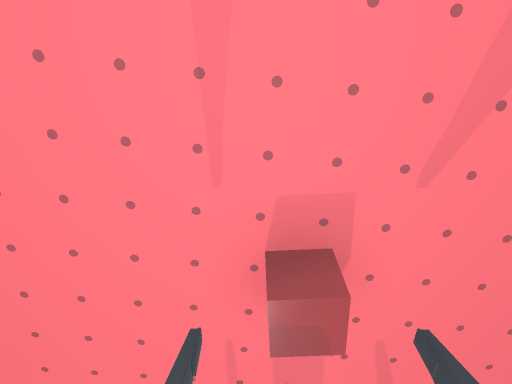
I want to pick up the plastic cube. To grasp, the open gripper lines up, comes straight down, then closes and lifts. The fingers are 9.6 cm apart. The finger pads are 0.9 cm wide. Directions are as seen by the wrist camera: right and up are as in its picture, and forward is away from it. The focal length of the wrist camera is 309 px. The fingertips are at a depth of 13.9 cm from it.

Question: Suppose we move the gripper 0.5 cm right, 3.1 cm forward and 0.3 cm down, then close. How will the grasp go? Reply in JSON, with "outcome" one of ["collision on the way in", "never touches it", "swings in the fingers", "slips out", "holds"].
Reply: {"outcome": "holds"}

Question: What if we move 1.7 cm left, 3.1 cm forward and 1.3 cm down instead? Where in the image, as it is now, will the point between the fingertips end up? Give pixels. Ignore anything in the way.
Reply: (267, 332)
